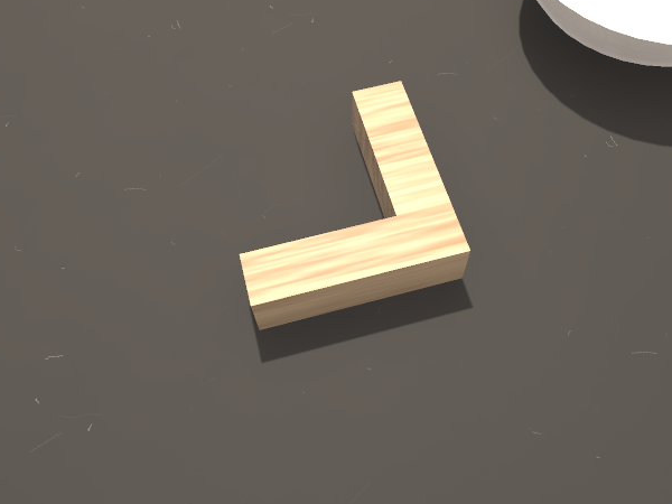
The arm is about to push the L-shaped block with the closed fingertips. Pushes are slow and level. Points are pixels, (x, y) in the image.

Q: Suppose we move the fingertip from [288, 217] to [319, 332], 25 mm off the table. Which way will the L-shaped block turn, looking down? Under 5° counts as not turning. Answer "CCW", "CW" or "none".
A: CCW
